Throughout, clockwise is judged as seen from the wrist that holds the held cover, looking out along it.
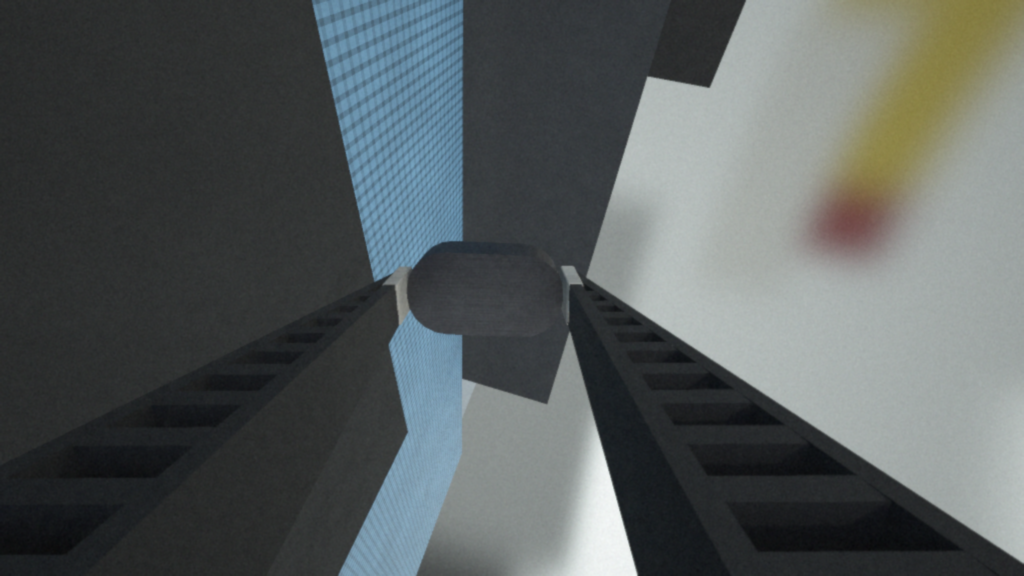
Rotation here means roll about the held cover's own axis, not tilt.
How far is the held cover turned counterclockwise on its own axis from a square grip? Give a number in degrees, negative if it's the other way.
-3
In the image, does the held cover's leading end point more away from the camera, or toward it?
away
